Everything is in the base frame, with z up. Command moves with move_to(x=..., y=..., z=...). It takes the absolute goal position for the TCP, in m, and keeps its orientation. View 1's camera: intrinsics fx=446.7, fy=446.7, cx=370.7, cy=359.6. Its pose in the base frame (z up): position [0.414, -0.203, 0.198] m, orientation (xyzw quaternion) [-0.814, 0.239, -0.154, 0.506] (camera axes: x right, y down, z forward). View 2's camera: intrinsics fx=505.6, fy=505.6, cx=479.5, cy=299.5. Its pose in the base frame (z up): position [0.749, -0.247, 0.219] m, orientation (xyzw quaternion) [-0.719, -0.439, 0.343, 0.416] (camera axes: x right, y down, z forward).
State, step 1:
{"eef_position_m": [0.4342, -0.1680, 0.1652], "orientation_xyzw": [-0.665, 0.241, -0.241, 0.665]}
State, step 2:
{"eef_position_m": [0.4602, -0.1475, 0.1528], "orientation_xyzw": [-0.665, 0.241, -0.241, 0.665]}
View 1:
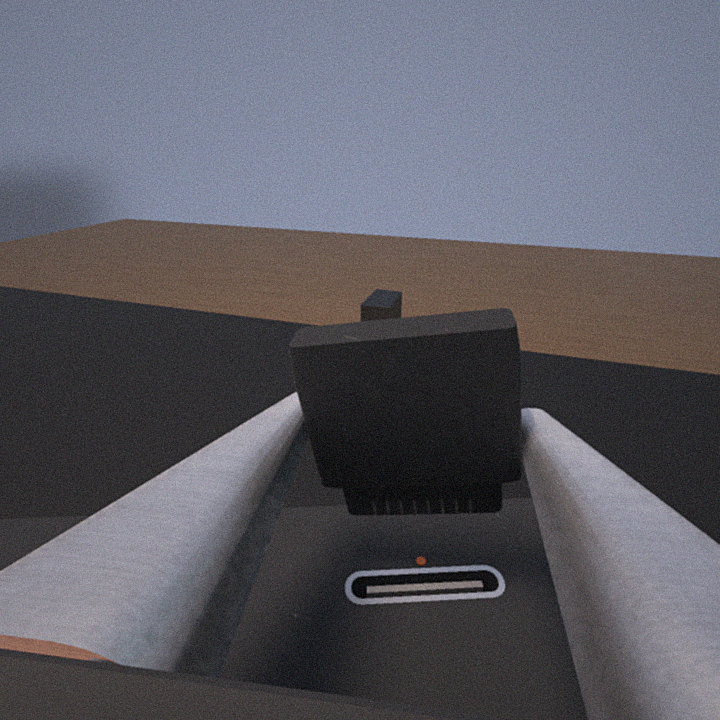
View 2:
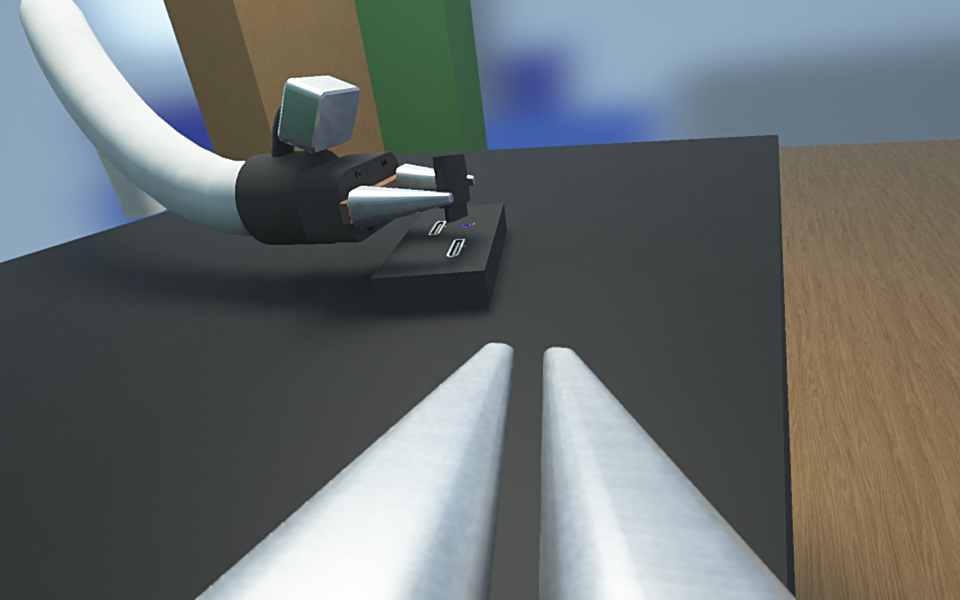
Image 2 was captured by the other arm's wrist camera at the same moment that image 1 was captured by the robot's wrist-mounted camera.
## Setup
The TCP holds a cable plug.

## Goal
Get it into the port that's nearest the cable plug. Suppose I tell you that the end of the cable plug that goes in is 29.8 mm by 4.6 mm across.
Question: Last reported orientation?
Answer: [-0.665, 0.241, -0.241, 0.665]
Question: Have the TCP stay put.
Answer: move_to(x=0.4602, y=-0.1475, z=0.1528)
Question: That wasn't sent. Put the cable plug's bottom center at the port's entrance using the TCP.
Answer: move_to(x=0.4593, y=-0.1510, z=0.1350)
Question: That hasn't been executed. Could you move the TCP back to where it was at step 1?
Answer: move_to(x=0.4342, y=-0.1680, z=0.1652)
